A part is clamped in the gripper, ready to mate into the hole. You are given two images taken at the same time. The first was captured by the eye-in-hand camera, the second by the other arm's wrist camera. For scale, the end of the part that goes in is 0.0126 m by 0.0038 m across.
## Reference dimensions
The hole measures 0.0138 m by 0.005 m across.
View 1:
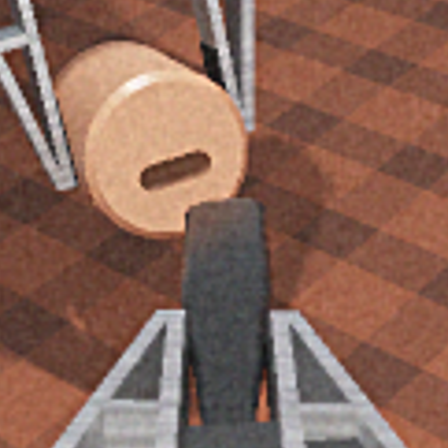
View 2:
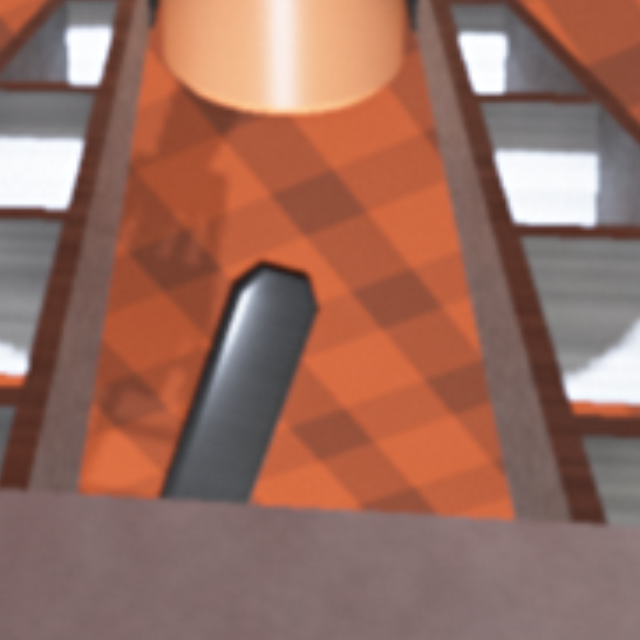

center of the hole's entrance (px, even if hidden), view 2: x=285, y=52
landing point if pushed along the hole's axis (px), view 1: x=170, y=163
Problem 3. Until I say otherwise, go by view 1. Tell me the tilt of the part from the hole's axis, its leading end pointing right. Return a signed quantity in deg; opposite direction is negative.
+18
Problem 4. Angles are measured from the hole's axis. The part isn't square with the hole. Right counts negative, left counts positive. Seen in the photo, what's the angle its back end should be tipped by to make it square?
-18°
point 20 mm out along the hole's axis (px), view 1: x=210, y=198
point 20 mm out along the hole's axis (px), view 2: x=287, y=190
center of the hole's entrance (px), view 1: x=175, y=171
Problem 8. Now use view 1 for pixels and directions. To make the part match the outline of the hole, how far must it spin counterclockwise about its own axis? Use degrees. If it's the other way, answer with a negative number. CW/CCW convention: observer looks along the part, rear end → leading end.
+7
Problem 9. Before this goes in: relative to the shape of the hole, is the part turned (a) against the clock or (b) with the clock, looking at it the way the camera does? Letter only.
b
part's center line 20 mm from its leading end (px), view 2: x=240, y=394
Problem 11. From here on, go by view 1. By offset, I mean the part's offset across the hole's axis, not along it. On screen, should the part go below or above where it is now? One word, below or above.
below
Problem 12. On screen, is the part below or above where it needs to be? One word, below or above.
above
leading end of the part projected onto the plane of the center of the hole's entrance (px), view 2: x=281, y=57
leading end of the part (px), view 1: x=225, y=205
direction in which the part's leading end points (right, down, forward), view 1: [0.10, -0.20, 0.97]
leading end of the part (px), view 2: x=284, y=270
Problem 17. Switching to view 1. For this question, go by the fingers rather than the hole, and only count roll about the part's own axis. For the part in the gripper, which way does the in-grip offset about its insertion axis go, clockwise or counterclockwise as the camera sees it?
counterclockwise
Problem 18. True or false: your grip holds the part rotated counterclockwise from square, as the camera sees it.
True
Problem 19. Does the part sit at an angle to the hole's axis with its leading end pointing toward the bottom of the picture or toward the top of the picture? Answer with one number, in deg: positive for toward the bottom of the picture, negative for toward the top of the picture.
-3
